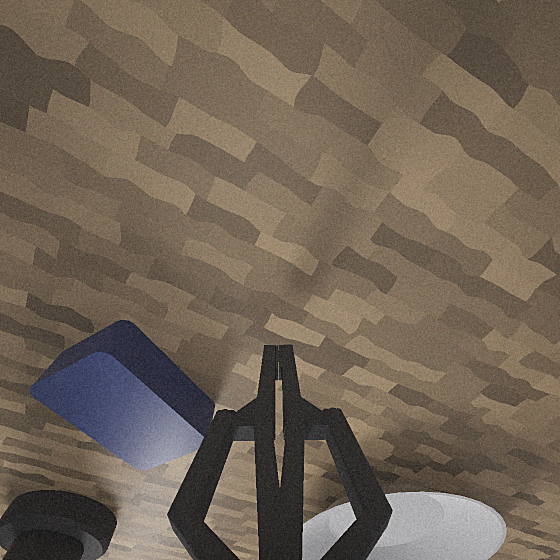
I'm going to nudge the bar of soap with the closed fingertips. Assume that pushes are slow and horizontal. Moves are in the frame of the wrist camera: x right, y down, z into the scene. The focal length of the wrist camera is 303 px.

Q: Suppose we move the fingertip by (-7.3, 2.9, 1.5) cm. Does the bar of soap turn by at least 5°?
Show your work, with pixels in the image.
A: The push goes from (278, 351) to (154, 394).
In the image, it goes mostly left.
The center of mass is at (134, 400).
The push's line passes through the center of mass.
Pushing left, through the center of mass, slides it with almost no turn.
Answer: No
